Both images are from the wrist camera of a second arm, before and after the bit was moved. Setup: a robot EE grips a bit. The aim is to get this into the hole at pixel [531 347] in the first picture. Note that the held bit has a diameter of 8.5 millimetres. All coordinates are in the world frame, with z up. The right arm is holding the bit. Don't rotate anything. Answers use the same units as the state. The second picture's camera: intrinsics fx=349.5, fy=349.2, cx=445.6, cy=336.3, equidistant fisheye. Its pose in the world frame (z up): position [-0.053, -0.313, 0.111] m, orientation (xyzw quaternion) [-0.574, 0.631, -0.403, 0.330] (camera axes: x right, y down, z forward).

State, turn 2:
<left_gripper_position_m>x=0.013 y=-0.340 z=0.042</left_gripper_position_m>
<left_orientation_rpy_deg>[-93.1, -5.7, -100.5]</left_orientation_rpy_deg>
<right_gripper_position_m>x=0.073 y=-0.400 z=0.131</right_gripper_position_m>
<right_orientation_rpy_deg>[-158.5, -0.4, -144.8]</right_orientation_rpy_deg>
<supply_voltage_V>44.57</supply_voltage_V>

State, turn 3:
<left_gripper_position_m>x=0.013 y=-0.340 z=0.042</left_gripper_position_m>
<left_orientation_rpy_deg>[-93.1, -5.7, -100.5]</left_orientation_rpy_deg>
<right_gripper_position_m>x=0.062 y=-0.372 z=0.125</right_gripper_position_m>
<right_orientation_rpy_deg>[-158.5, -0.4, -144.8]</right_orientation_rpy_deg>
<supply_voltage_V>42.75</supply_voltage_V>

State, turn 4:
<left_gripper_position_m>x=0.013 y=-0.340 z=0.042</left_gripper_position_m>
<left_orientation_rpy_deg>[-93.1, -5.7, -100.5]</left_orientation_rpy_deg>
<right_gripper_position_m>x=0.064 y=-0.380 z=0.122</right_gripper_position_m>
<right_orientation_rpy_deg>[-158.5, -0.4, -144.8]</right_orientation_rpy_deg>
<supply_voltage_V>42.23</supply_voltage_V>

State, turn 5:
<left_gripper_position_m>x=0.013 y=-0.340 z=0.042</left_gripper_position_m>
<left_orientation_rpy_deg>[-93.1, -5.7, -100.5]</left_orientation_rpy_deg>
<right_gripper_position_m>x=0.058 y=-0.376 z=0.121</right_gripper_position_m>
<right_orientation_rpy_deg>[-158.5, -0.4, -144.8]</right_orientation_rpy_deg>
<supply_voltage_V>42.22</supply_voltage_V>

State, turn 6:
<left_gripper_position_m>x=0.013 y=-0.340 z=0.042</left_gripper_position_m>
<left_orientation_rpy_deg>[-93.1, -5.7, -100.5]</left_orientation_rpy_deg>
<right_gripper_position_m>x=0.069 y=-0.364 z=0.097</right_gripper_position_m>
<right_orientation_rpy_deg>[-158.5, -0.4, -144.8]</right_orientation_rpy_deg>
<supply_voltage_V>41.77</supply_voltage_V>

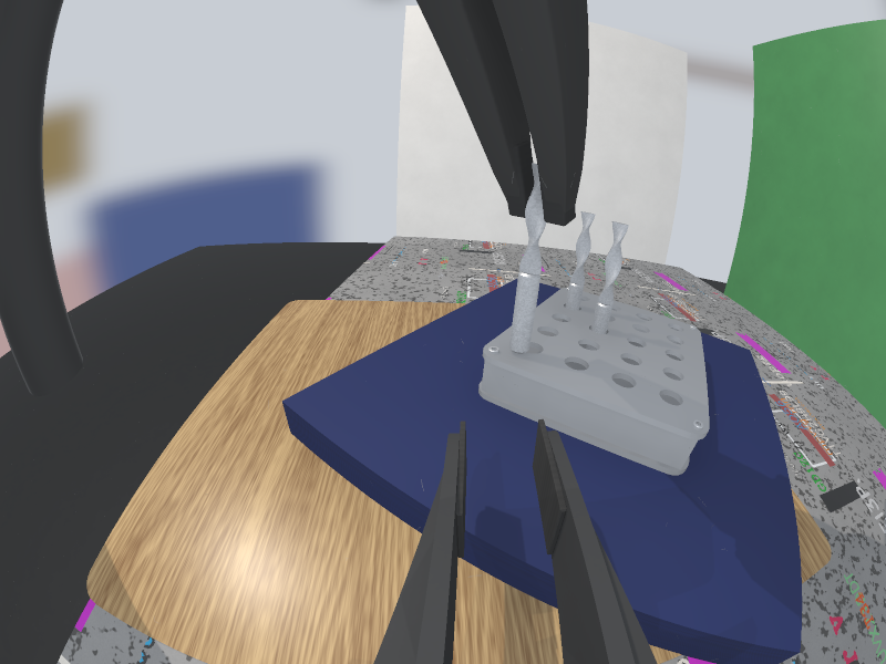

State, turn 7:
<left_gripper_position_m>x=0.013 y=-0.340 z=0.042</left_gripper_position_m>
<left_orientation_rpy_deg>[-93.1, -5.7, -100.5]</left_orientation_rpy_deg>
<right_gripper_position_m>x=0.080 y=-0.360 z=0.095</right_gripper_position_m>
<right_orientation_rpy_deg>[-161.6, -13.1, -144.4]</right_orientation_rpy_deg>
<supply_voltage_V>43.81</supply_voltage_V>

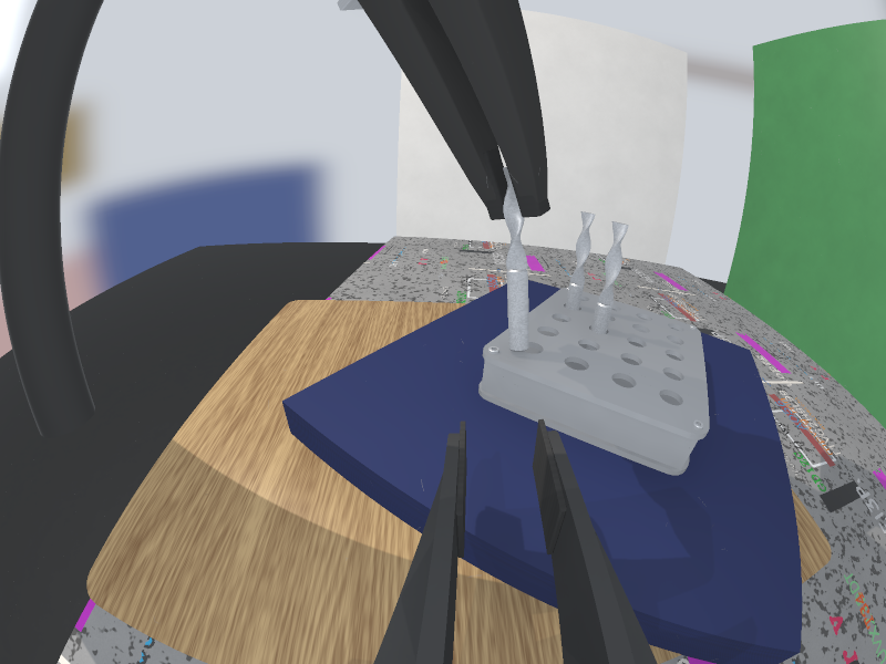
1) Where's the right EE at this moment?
x=0.080 y=-0.360 z=0.095

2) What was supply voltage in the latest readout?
43.81 V
